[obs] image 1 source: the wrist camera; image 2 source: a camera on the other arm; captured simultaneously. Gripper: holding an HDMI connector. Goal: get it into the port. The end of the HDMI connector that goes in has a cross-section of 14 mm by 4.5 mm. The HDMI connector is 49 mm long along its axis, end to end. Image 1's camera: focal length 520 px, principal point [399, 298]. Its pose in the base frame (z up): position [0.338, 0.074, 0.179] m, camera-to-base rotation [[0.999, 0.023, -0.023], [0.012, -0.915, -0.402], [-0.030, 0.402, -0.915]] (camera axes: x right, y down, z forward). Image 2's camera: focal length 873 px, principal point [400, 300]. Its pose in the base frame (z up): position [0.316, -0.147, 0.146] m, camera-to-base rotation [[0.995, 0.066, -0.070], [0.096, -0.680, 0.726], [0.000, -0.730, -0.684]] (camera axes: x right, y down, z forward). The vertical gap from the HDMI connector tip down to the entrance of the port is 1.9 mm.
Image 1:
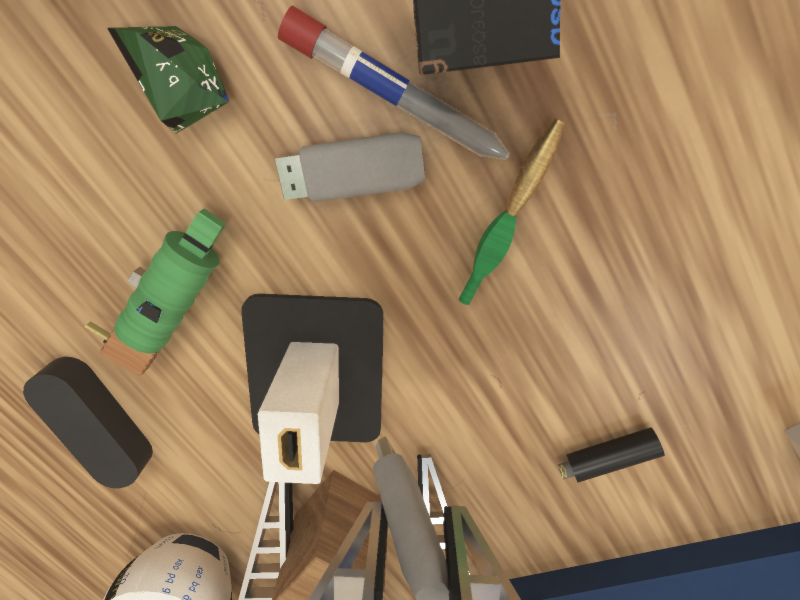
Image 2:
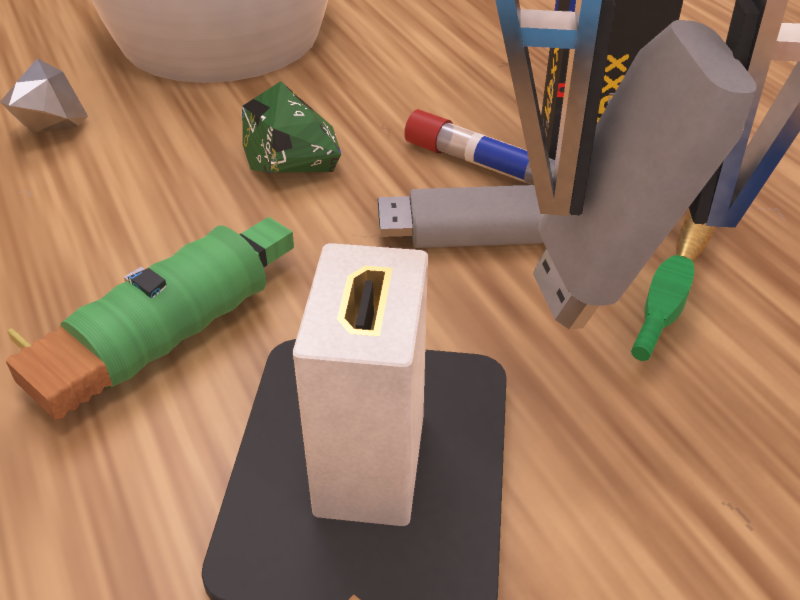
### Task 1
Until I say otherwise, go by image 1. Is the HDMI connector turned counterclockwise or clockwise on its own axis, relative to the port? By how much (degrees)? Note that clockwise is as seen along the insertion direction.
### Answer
25° counterclockwise
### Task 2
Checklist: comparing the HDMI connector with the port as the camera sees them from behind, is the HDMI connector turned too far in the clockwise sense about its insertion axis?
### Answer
No
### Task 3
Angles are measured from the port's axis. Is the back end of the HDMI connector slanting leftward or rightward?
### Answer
It slants rightward.
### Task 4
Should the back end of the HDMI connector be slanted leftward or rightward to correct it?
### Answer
It should be slanted leftward.
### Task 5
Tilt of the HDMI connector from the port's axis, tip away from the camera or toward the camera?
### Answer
Toward
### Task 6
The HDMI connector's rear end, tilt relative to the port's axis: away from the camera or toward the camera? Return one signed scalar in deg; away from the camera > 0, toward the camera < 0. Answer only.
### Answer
2
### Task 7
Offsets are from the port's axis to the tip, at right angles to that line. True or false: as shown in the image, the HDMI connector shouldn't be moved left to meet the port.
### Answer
False
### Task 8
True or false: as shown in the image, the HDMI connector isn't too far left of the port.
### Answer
True
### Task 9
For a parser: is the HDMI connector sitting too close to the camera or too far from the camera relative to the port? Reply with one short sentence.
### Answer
It is too close to the camera.
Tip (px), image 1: [387, 452]
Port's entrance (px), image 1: [289, 449]
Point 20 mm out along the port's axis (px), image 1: [274, 495]
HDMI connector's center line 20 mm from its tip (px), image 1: [404, 502]
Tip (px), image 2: [554, 296]
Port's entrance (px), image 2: [364, 298]
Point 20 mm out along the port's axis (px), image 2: [360, 204]
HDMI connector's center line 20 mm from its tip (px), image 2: [608, 214]
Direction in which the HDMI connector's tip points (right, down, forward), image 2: [-0.28, 0.62, 0.74]
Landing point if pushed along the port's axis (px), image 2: [553, 304]
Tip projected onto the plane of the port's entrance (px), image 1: [387, 448]
